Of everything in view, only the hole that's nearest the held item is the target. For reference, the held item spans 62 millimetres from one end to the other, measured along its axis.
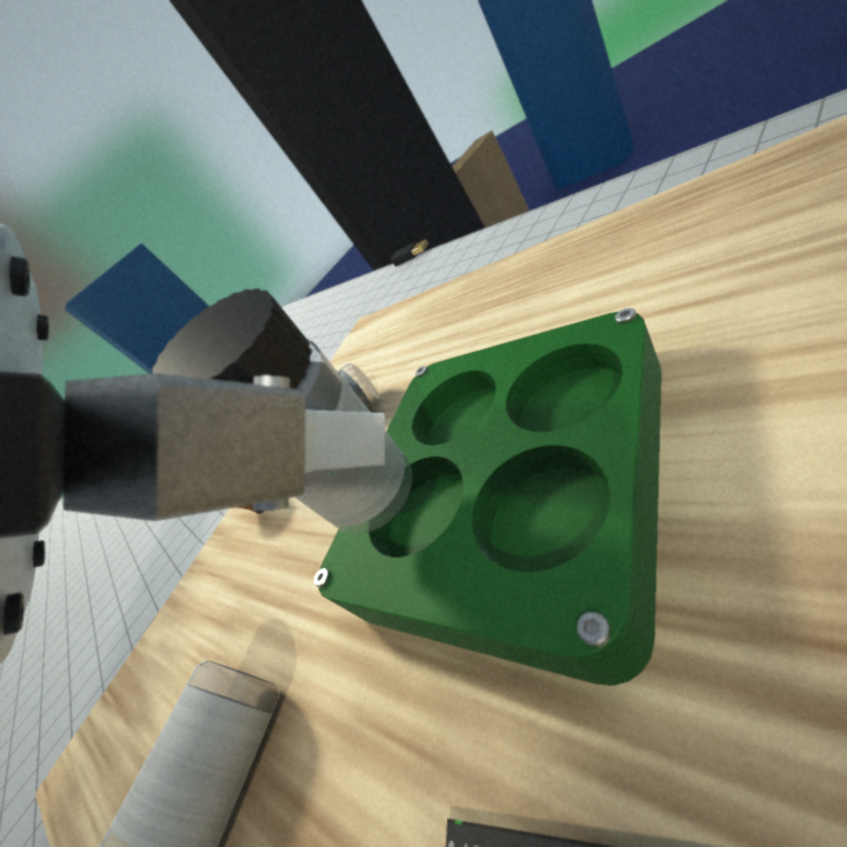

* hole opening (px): x=413, y=503
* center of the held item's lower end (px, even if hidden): x=370, y=490
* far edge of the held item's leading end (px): x=349, y=470
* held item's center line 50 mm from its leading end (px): x=254, y=378
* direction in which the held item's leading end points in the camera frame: [0.38, 0.57, 0.73]
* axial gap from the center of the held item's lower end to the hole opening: 16 mm
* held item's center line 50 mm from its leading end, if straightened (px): x=231, y=370
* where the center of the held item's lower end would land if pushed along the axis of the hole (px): x=403, y=518
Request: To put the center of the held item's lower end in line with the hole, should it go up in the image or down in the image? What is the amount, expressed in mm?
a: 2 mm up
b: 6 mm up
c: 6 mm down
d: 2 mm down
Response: b
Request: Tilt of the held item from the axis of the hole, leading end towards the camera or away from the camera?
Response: away
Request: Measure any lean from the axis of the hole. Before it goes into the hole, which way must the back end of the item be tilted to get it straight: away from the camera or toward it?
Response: The back end must be tilted 15.2° away from the camera.
